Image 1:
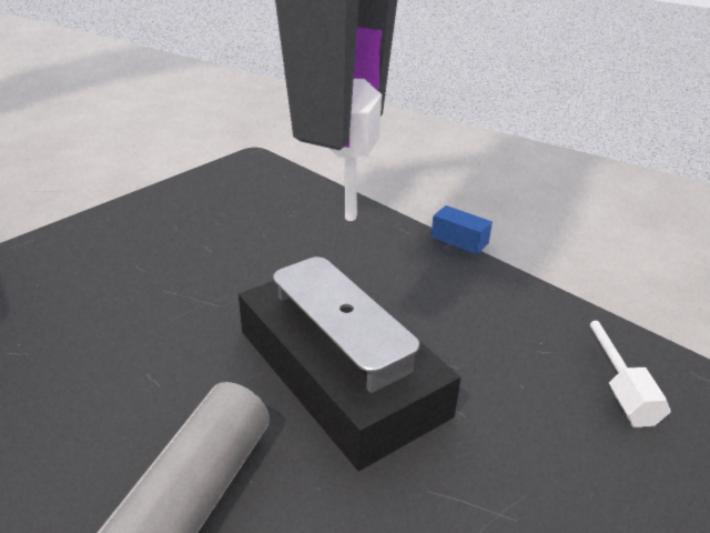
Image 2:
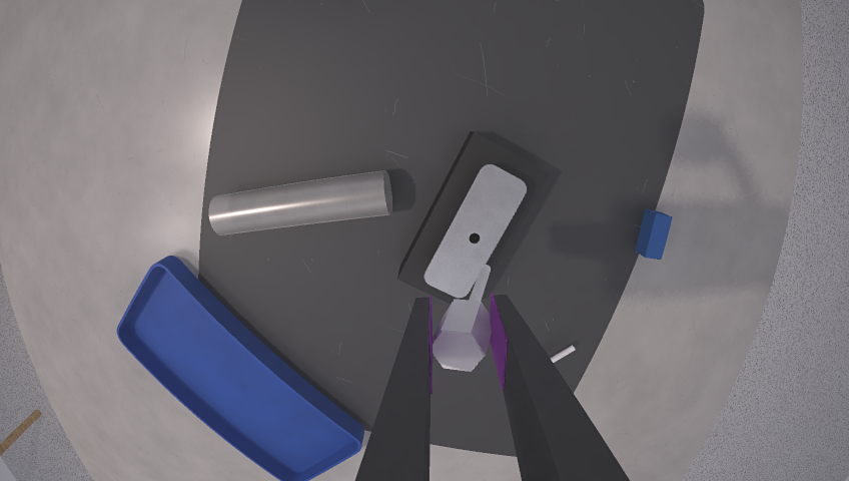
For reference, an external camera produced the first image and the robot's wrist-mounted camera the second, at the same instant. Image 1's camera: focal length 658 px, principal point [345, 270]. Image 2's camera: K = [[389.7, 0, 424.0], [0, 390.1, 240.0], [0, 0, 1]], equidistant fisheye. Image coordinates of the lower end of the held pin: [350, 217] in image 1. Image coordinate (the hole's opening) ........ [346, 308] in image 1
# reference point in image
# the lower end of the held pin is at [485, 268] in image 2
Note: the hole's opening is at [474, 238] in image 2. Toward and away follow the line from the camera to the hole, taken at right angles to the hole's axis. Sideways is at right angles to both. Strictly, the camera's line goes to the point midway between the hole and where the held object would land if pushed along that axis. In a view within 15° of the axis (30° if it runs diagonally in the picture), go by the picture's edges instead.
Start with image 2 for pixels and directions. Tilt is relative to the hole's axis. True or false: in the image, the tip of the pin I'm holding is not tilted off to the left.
True

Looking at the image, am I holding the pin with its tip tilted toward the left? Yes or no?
No
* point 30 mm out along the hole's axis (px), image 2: [480, 256]

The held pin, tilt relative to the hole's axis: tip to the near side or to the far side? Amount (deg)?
near side, 1°
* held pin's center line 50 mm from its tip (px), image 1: [351, 115]

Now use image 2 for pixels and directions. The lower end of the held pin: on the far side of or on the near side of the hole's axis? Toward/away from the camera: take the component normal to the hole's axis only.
far side
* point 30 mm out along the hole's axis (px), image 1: [347, 249]
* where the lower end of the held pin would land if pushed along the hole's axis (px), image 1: [348, 308]
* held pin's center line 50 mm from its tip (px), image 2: [461, 336]
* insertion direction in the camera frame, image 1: [-0.02, 0.81, 0.58]
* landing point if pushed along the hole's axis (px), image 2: [475, 239]
